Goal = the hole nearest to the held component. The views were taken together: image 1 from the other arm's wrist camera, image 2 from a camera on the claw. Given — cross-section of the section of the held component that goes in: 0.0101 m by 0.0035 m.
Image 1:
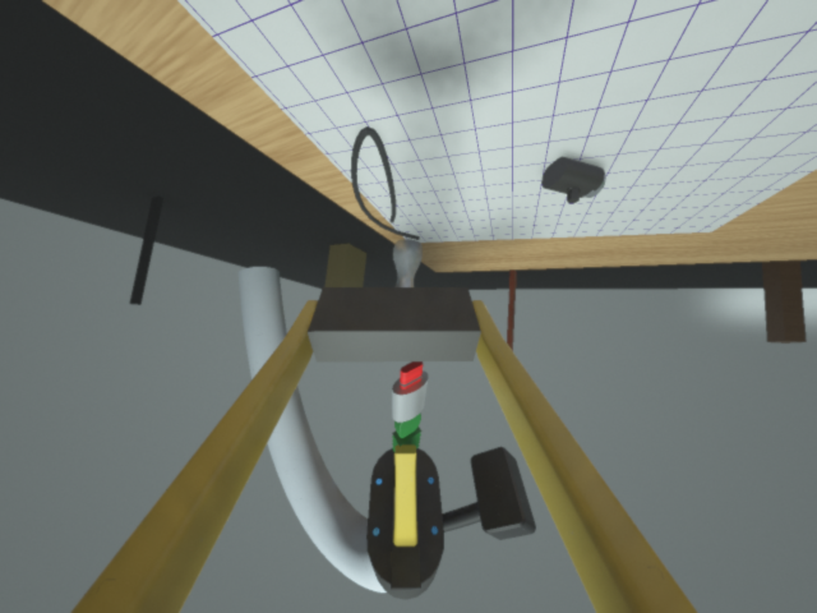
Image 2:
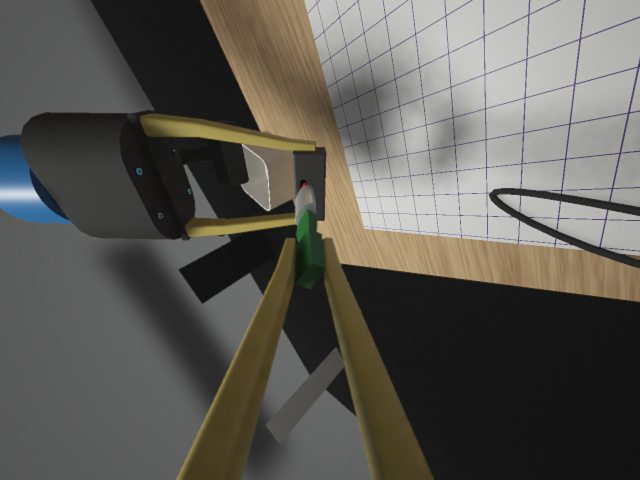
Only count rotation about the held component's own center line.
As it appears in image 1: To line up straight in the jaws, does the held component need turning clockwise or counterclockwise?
Clockwise

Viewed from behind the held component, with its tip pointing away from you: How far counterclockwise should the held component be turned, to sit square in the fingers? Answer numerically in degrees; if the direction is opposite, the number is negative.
32

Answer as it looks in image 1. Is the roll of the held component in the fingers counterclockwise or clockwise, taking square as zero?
Counterclockwise

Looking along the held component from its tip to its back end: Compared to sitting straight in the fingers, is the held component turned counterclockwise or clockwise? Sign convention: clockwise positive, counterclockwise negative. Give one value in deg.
-32
